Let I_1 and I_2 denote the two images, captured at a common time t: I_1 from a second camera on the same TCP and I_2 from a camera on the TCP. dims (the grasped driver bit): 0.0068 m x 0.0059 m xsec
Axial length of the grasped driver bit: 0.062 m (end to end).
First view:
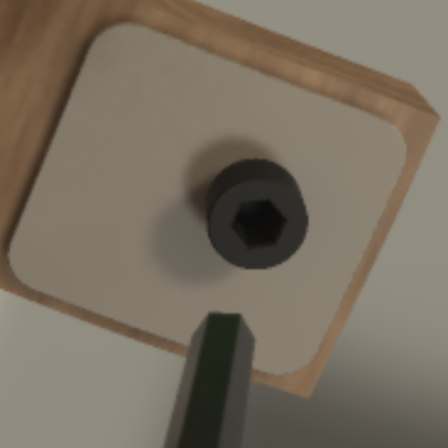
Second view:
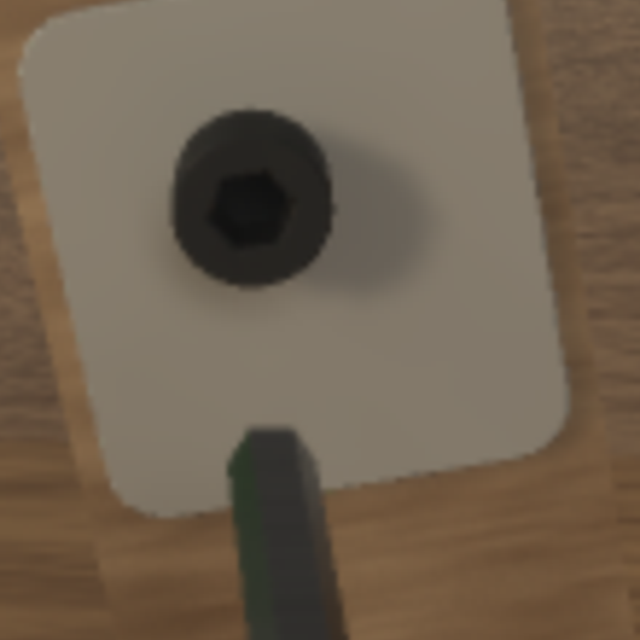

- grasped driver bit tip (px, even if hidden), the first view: (224, 335)
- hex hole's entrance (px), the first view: (257, 224)
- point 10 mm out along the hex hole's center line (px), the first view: (262, 249)
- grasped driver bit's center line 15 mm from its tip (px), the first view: (211, 398)
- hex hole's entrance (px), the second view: (252, 212)
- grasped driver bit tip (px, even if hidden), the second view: (271, 460)
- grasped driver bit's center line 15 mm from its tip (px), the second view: (285, 555)
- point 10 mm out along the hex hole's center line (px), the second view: (252, 244)
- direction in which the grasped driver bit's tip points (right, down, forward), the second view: [-0.07, -0.58, 0.81]
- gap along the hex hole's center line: 43.6 mm
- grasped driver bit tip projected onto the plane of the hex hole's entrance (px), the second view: (266, 285)
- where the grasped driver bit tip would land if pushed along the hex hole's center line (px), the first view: (212, 207)
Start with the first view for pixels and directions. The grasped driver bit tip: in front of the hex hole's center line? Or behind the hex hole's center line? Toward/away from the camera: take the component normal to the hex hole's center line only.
in front
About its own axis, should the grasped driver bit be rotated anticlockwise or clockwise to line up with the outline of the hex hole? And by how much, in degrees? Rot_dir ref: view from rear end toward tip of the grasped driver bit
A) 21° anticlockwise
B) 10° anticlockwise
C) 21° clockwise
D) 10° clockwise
B
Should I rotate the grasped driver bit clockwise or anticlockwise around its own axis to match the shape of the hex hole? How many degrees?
anticlockwise, 10°
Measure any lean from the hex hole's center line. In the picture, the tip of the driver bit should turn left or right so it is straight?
left
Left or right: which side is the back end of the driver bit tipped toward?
Left
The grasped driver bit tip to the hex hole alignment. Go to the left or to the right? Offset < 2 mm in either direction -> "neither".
right
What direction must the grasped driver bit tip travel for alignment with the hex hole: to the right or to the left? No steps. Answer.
right
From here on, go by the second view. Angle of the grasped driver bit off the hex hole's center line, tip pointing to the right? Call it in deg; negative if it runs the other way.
-3
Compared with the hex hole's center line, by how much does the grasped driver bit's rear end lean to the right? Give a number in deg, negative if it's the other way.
+3
